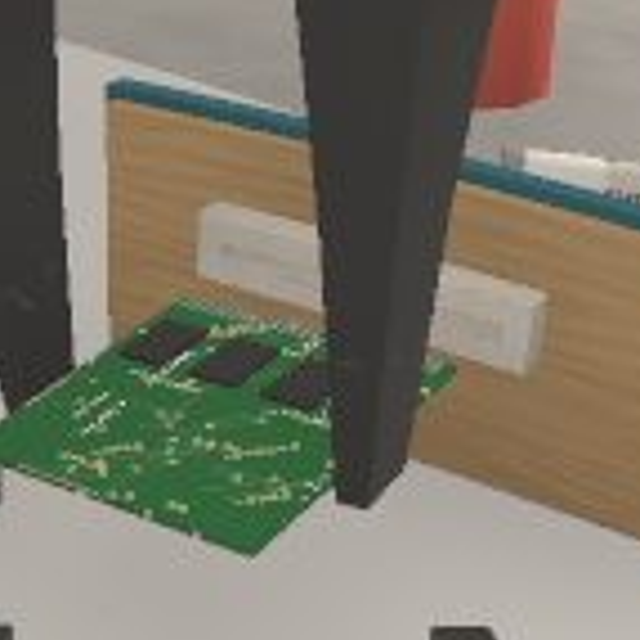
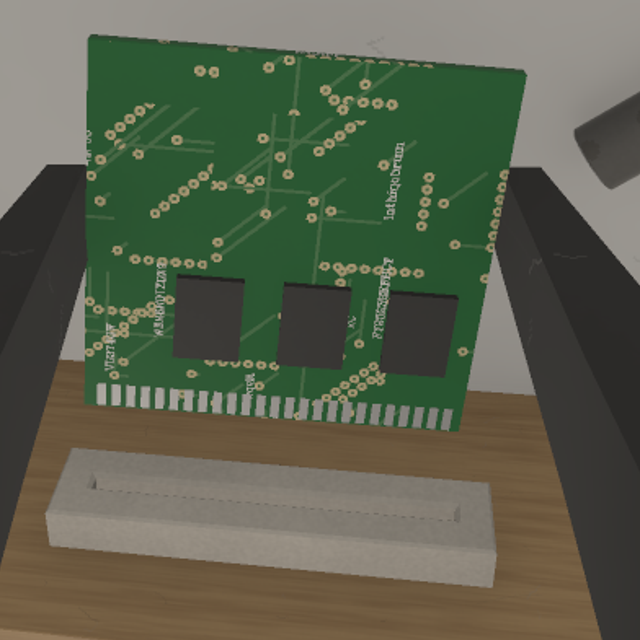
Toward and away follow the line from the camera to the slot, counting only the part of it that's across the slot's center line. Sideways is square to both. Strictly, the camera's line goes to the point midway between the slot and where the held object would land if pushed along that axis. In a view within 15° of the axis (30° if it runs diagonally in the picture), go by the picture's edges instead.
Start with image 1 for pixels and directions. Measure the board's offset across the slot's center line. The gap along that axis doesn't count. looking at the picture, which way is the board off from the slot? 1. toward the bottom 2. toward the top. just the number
1
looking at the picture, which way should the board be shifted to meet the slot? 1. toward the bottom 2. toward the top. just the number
2
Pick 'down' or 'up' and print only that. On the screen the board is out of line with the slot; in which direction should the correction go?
up
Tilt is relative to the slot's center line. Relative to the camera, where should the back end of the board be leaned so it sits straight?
Toward the camera
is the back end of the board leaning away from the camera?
yes
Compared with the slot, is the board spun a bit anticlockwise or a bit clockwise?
anticlockwise
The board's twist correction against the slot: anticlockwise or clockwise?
The twist correction is clockwise.
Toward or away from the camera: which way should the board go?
Toward the camera
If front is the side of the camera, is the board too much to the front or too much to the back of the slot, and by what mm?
Too much to the back, 1.4 mm.
